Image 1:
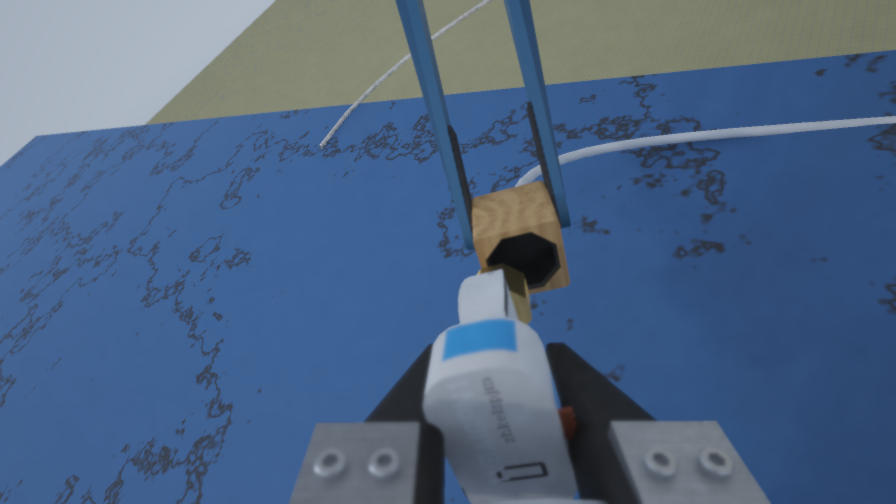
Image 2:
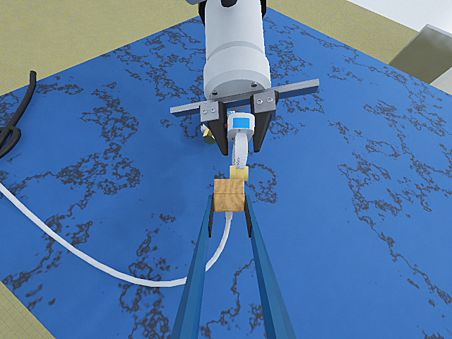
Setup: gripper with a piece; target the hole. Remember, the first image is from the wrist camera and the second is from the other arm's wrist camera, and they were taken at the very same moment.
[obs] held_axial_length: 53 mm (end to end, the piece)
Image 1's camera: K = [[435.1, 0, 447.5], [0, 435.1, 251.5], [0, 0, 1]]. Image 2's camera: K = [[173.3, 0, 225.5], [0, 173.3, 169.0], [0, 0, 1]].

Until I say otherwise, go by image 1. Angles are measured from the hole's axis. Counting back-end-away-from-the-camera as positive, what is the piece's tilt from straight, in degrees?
-7 degrees
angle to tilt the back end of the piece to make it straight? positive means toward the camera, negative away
-7°
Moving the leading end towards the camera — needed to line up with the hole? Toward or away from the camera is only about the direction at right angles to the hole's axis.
yes
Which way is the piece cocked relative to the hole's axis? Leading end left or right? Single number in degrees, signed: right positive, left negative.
3
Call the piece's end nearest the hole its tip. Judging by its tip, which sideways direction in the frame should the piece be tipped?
Left
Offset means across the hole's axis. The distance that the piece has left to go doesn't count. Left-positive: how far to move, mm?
-7.8 mm
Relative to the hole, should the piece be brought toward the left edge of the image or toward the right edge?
It should be brought toward the right edge.
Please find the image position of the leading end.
[499, 287]
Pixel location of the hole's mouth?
[523, 263]
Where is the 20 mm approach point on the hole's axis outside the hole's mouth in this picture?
[533, 313]
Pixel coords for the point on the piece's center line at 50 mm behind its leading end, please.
[503, 435]
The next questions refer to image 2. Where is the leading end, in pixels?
[238, 181]
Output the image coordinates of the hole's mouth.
[228, 181]
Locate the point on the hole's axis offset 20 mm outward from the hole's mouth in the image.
[228, 158]
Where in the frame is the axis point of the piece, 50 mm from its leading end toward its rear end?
[239, 126]
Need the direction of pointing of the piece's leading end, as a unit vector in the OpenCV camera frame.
[-0.04, 0.99, -0.14]
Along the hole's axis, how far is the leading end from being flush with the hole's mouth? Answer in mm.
1.1 mm
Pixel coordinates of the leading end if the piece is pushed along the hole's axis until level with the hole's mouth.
[238, 183]
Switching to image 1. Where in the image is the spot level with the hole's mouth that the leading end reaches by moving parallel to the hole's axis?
[498, 284]
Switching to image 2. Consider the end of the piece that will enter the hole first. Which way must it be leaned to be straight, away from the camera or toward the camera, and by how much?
Toward the camera, 7°
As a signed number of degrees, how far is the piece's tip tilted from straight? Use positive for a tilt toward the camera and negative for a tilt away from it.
-7°
